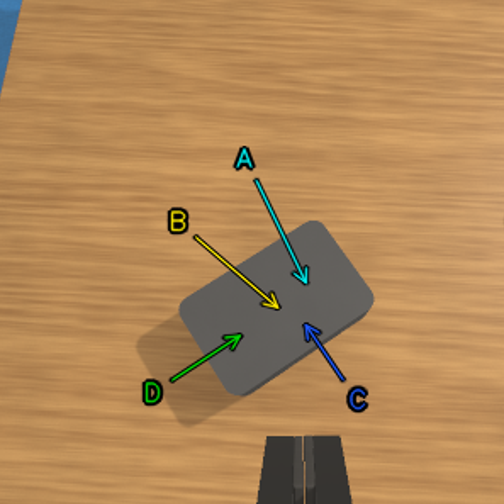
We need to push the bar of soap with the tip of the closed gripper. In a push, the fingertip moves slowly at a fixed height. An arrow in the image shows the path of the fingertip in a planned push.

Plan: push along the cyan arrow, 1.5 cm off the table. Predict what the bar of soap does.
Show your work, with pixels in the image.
The push goes from [256, 180] to [305, 282].
In the image, it goes mostly down.
The center of mass is at [278, 308].
The push's line passes right of the center of mass.
Pushing down, right of the center of mass, turns it clockwise.
Answer: It slides, and turns clockwise by about 30° (seen from above).
